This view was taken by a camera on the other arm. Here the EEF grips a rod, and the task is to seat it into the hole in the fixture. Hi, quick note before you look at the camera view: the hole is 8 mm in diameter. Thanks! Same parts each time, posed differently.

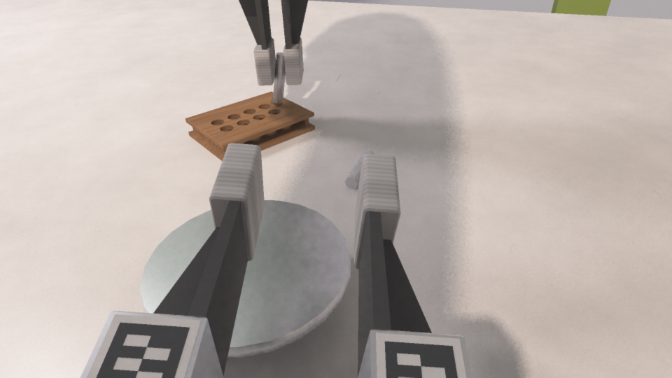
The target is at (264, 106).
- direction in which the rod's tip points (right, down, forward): [-0.15, 0.84, 0.52]

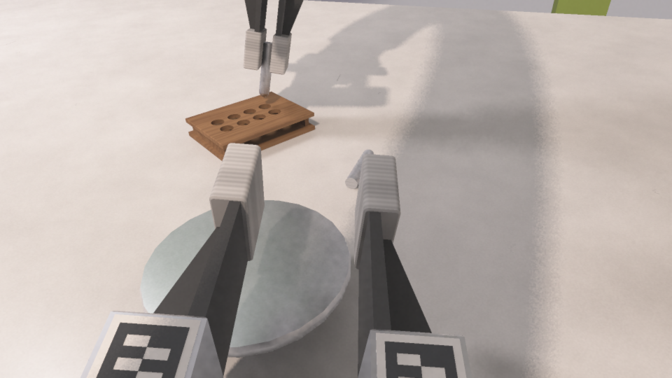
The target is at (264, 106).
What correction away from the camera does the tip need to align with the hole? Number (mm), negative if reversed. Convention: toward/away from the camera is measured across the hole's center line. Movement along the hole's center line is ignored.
0
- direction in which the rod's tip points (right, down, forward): [-0.17, 0.89, 0.43]

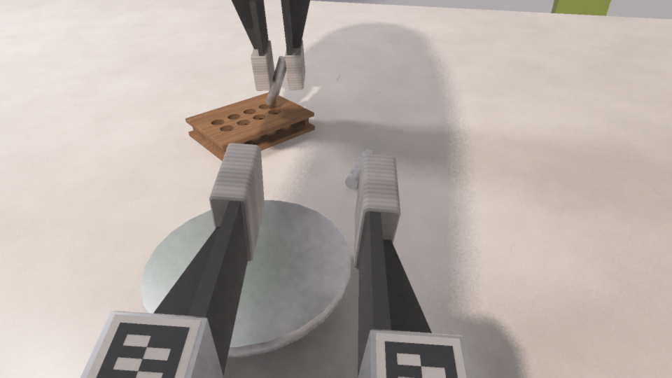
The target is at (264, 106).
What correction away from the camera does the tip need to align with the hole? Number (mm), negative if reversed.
3
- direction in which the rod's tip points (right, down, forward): [-0.35, 0.79, 0.51]

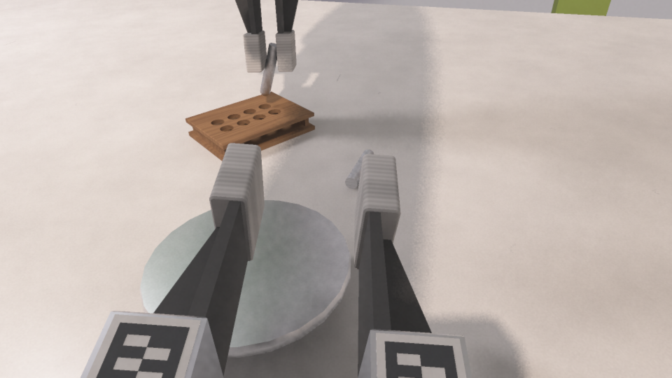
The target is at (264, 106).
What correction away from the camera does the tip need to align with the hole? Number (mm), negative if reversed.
-2
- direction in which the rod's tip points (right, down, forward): [-0.27, 0.79, 0.55]

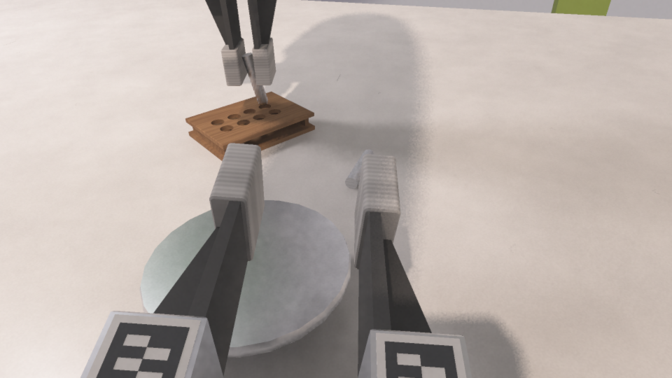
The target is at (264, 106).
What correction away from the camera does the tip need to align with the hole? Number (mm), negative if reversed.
2
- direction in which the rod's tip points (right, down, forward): [0.22, 0.80, 0.56]

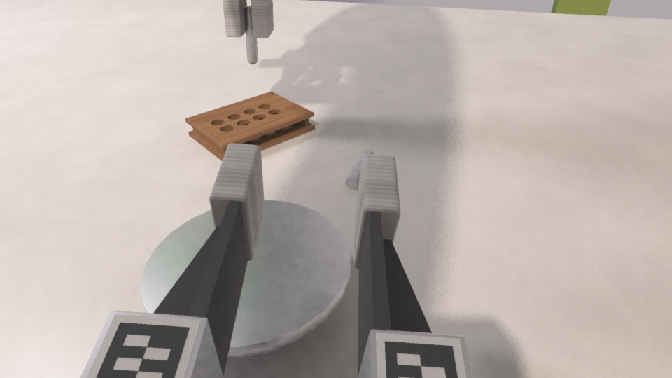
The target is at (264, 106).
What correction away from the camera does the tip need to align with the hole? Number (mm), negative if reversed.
-5
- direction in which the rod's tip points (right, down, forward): [-0.04, 0.86, 0.51]

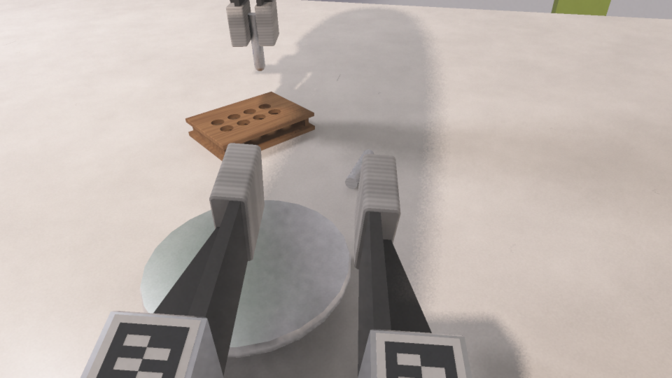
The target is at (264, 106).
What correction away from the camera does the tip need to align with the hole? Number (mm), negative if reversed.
0
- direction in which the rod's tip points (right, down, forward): [0.02, 0.82, 0.57]

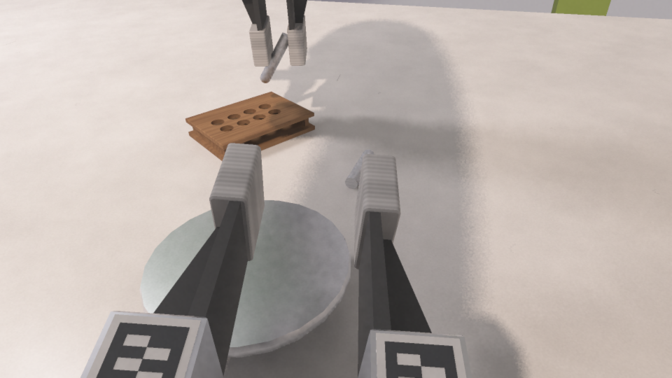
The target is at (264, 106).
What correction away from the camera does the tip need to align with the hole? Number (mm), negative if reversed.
-4
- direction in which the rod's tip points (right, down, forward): [-0.51, 0.73, 0.46]
